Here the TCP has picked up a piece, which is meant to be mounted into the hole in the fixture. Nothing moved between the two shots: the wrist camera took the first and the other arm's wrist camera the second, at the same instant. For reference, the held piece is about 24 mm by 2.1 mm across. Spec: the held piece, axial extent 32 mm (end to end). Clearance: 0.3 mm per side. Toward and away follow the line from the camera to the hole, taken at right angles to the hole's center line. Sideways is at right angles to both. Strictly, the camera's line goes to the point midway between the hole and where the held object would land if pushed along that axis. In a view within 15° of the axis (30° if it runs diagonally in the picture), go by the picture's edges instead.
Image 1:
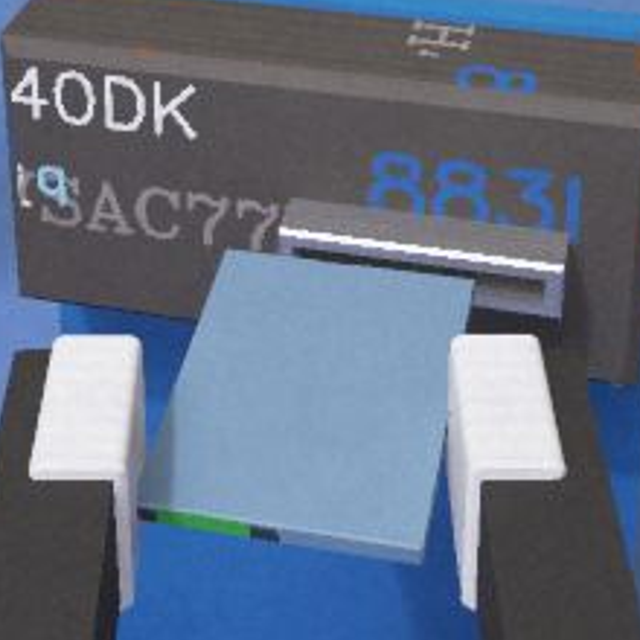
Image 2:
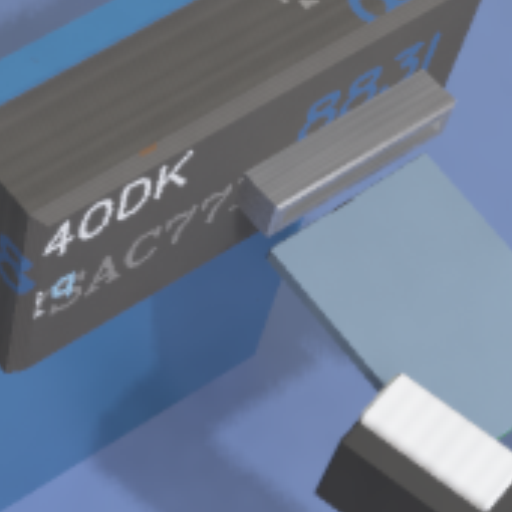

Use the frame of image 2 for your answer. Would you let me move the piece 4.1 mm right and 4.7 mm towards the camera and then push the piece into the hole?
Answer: No. That move goes the wrong way. Tilt the piece's tail end 3 degrees right and 6 degrees towards the camera, pivoting on its leading end. Shift the piece 4.1 mm right and 4.7 mm away from the camera. Then slide it straight in.
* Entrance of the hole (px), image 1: (417, 275)
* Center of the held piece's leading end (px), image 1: (348, 271)
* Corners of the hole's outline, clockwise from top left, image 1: (293, 246), (545, 280), (544, 305), (293, 270)
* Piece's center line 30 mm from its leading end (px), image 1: (279, 514)
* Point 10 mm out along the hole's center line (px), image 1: (398, 336)
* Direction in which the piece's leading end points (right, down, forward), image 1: [0.23, -0.49, 0.84]
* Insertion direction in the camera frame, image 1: [0.25, -0.38, 0.89]
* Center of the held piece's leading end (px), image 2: (345, 203)
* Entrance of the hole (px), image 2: (363, 170)
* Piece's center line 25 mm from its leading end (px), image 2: (487, 369)
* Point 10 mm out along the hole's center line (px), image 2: (420, 228)
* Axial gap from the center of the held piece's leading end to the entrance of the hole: 3.2 mm
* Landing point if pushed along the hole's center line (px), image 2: (327, 185)
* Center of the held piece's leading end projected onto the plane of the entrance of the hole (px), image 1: (355, 252)
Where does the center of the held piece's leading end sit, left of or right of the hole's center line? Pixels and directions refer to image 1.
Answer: Left
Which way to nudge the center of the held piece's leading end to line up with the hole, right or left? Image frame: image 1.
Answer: Right
